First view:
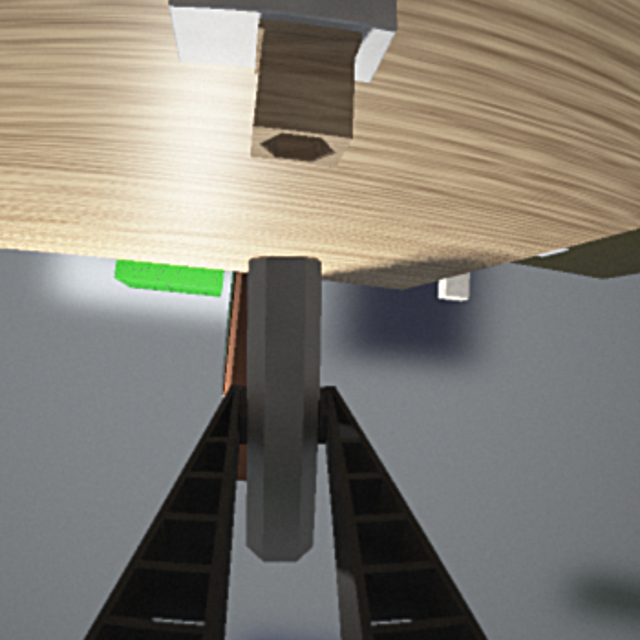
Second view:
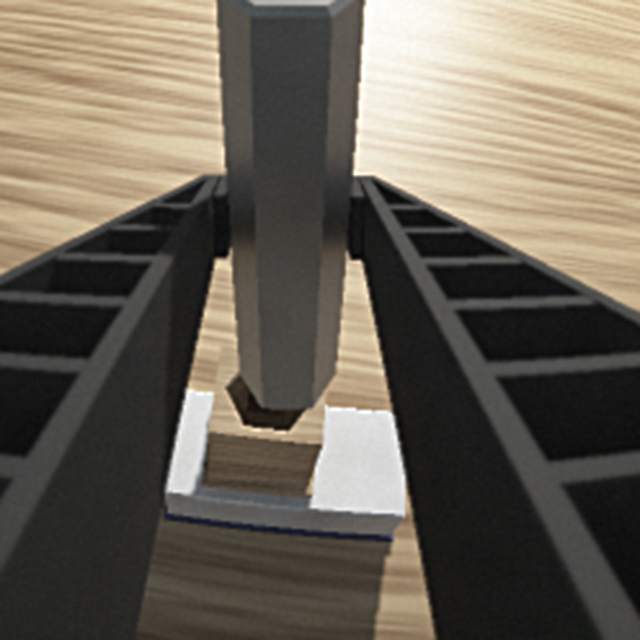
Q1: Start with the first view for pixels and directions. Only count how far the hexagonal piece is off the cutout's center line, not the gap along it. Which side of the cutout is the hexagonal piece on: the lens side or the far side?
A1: the lens side
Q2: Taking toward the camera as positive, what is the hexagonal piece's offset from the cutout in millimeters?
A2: 17 mm
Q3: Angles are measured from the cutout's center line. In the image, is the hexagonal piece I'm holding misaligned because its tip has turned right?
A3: No
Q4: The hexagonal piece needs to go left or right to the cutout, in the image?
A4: Right
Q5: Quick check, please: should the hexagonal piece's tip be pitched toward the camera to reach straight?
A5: No
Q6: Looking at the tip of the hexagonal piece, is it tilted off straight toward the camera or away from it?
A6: Toward
